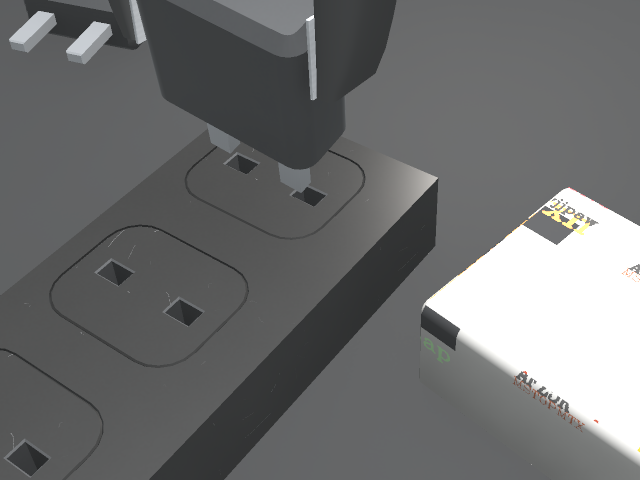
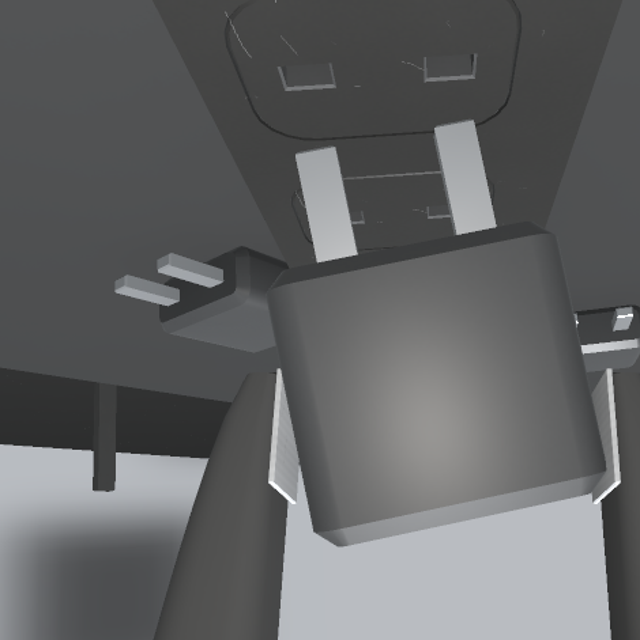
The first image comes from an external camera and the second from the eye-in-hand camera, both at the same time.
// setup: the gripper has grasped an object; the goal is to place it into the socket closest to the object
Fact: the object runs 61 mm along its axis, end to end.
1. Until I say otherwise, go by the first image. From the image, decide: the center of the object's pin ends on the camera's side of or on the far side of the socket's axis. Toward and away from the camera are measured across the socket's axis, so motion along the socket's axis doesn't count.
Camera's side
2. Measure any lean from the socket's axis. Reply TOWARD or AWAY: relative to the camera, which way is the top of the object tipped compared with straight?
TOWARD
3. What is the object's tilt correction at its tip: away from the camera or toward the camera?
The tip needs 12° toward the camera.
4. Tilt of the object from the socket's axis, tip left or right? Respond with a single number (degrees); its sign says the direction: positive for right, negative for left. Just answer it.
1
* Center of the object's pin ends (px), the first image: [260, 163]
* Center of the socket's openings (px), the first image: [274, 178]
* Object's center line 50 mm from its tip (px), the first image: [237, 17]
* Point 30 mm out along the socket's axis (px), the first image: [264, 83]
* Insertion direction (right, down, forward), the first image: [0.05, 0.71, 0.70]
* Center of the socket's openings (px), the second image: [379, 72]
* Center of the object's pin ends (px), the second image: [384, 139]
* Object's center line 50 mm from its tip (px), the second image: [449, 448]
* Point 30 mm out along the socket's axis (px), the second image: [392, 253]
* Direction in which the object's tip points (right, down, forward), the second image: [-0.20, -0.98, 0.03]
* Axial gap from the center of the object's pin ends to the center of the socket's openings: 8.5 mm
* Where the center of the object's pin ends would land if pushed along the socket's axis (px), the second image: [381, 91]
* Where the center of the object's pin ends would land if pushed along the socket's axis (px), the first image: [263, 188]
